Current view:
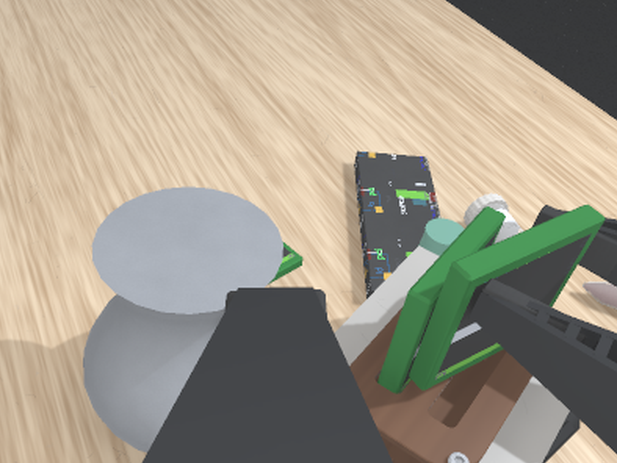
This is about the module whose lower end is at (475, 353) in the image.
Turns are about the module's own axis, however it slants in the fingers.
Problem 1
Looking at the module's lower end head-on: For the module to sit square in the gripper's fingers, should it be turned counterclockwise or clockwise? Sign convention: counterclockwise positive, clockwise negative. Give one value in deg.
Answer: -24
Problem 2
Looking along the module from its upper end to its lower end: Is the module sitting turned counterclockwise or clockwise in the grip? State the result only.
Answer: clockwise
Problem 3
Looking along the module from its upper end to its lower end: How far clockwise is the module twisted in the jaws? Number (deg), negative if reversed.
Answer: 24
